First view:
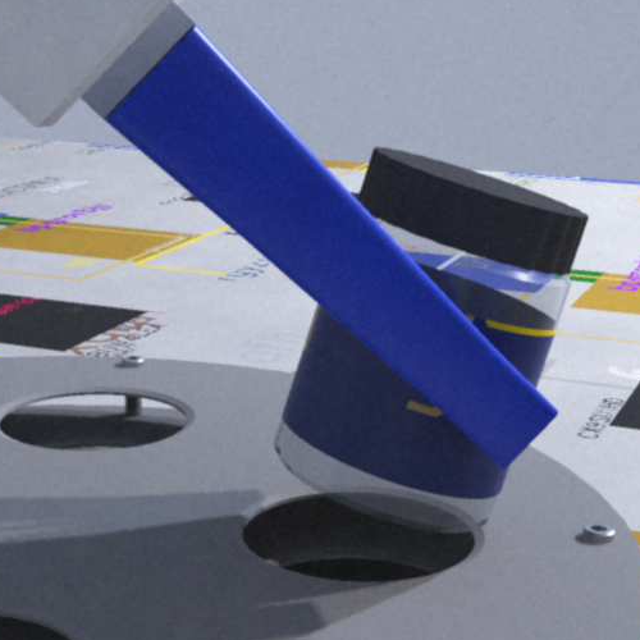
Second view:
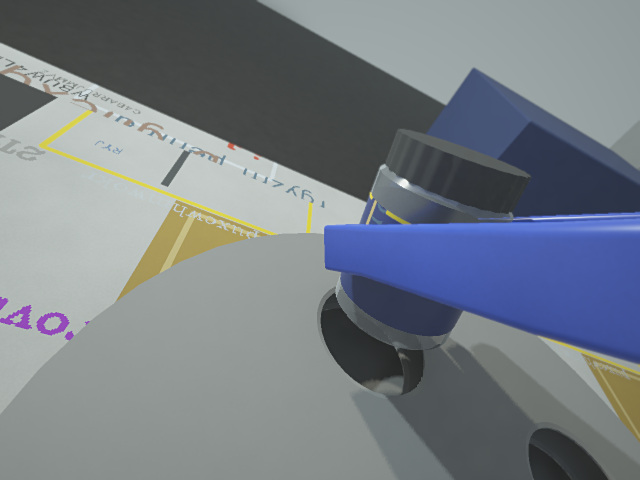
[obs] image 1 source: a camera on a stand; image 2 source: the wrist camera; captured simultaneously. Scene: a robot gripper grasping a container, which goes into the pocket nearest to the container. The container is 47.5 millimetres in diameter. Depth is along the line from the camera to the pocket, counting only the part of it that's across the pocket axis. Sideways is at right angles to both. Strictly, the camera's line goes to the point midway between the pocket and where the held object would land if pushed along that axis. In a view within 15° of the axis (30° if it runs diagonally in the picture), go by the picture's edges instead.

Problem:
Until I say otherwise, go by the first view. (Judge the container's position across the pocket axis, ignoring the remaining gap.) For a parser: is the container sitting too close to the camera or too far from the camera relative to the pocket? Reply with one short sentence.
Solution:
It is too close to the camera.
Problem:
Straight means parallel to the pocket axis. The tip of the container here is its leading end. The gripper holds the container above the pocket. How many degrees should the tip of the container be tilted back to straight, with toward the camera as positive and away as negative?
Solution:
-3.6°
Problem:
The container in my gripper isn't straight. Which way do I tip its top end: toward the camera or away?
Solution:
Toward the camera.
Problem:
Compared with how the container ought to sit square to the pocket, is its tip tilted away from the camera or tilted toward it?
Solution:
Toward it
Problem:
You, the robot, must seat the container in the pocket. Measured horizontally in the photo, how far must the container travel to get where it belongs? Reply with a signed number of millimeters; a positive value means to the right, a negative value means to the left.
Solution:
-4 mm
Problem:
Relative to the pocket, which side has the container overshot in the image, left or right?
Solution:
Right
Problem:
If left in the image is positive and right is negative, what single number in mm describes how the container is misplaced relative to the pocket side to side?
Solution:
-4 mm
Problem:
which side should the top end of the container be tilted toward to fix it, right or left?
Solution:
left
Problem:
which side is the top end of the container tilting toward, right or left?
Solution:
right
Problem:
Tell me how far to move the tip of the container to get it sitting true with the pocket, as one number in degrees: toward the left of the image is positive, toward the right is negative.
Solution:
-16.7°
